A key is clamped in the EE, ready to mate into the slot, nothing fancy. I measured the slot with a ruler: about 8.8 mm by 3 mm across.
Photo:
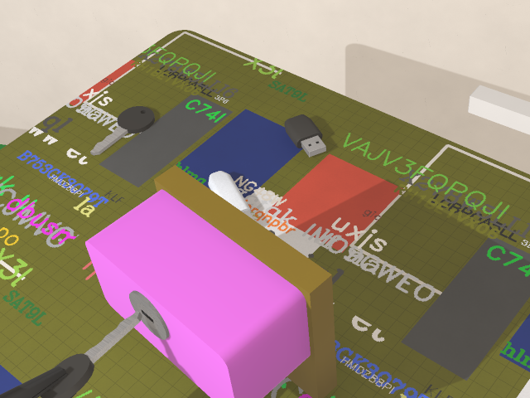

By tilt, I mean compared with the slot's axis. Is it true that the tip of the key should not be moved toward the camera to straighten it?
Yes
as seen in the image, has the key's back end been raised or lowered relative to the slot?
it's been lowered.
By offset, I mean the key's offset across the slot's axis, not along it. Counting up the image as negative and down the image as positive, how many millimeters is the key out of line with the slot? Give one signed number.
-3 mm
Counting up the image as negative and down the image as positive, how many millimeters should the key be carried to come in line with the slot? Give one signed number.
+3 mm
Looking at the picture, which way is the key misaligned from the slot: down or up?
Up
